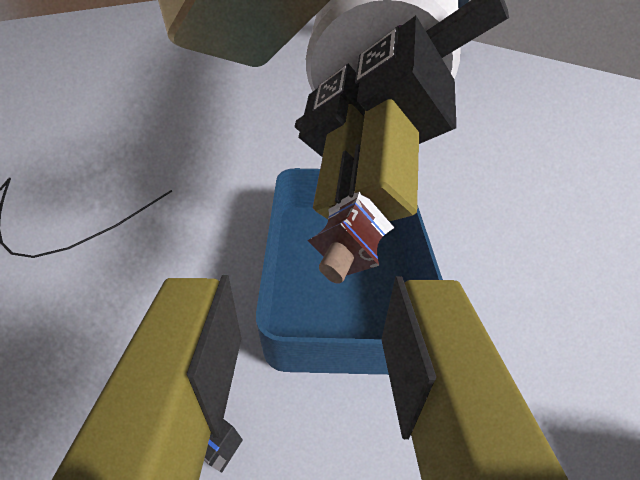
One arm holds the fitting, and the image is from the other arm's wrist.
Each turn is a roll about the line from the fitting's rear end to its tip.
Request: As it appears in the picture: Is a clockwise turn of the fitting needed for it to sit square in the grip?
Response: yes

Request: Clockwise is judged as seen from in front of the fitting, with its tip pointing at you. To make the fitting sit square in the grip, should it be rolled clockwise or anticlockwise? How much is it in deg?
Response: clockwise, 9°
